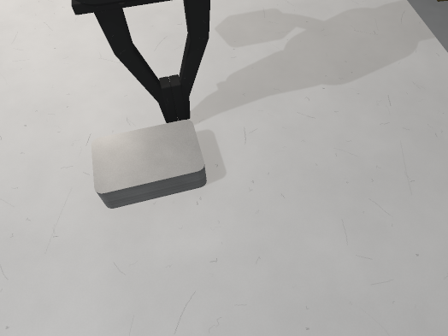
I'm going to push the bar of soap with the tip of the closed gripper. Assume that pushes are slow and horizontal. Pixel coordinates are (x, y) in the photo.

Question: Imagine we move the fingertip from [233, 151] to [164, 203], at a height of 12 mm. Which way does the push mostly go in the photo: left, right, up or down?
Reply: left

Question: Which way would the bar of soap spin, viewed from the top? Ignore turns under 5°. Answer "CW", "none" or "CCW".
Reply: CW
